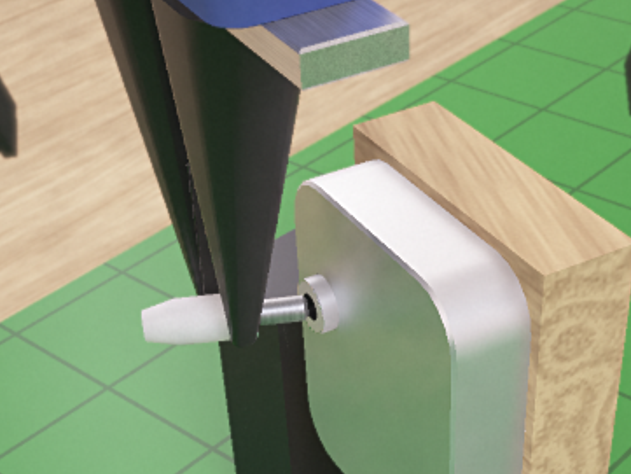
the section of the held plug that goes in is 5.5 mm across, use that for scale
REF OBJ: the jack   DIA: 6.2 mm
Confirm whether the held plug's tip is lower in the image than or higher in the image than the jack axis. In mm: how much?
higher, 0.1 mm

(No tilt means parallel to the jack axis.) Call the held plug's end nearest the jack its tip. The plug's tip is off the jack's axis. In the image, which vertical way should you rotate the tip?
Up

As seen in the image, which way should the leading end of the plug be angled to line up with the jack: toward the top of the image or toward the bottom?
top

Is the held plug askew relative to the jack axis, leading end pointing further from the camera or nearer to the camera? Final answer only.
nearer

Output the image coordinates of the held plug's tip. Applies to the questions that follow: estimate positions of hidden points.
x=307, y=307

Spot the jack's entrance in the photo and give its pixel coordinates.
x=310, y=306

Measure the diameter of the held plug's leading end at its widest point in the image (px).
18 px

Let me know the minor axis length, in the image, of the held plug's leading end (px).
1 px

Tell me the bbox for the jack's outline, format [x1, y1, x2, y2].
[303, 293, 317, 320]

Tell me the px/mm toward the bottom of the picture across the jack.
4.7

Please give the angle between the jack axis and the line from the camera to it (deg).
69°

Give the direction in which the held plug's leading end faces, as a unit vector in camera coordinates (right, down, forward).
[0.99, -0.12, 0.06]

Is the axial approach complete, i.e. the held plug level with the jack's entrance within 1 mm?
yes

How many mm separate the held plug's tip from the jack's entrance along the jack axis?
0.8 mm

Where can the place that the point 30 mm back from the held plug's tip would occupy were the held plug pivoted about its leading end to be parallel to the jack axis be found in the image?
x=178, y=351

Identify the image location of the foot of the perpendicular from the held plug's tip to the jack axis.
x=307, y=308

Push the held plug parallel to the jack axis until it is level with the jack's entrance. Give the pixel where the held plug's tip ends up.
x=310, y=306
